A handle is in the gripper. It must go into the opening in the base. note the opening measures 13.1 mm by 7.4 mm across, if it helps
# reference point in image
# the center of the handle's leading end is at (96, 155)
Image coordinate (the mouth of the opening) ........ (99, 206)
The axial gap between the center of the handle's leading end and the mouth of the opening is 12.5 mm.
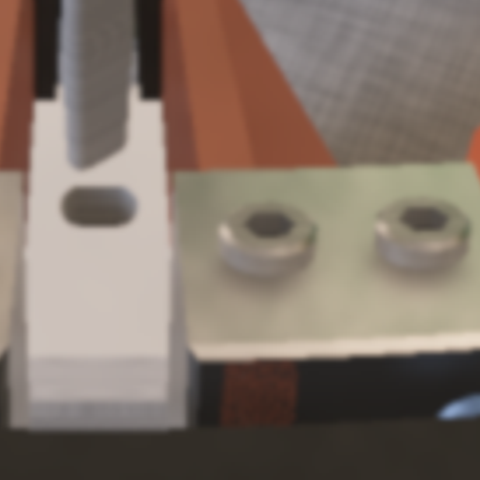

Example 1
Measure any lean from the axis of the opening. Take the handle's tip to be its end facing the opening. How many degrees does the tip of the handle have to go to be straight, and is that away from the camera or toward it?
2°, toward the camera

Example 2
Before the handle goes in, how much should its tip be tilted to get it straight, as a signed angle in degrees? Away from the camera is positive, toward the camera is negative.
-2°

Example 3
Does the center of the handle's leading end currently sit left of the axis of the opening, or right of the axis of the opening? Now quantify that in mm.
Left, 0.3 mm

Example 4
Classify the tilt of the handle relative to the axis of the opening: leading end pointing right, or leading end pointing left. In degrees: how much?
0 deg

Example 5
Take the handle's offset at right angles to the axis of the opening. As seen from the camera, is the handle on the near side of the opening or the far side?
far

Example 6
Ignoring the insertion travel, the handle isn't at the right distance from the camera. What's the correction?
Bring it closer to the camera.

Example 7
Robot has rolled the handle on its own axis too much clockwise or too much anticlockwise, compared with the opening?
anticlockwise

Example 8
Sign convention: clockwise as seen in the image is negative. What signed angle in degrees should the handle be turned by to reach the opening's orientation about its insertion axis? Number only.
-31

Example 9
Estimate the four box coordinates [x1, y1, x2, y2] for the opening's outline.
[60, 185, 138, 227]

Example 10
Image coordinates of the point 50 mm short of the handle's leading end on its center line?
(97, 38)

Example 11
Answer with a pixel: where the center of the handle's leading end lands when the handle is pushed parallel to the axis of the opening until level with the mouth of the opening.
(97, 180)

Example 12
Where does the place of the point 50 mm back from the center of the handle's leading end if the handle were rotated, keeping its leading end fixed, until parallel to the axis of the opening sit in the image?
(96, 29)
